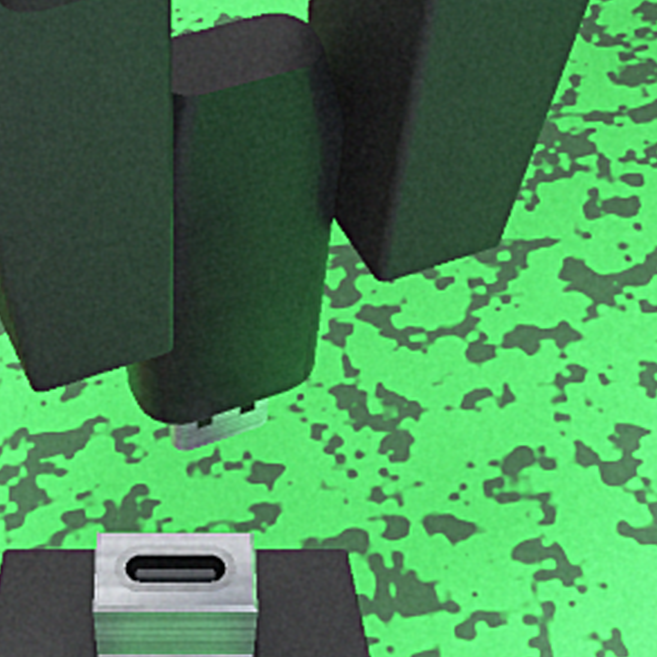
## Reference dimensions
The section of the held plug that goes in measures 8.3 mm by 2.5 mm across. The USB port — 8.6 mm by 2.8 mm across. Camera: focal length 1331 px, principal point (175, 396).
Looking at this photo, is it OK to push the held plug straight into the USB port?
Not yet. Twist the held plug 22.7° clockwise, as seen from its back end. Shift the held plug 3.3 mm left and 5.4 mm toward the camera. Then guide it straight in.
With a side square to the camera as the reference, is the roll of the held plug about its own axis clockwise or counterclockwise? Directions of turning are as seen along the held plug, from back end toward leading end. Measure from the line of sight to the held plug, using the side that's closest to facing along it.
counterclockwise
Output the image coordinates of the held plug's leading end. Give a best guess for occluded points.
(218, 429)
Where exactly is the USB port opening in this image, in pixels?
(175, 568)
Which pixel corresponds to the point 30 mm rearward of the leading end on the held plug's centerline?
(230, 139)
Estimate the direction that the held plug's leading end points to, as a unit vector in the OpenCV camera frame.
[0.00, 0.62, 0.78]
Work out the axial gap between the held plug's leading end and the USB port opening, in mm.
12.6 mm
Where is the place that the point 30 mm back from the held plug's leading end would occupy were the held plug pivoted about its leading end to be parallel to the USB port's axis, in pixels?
(230, 139)
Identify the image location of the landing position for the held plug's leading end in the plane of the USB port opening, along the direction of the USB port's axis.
(215, 516)
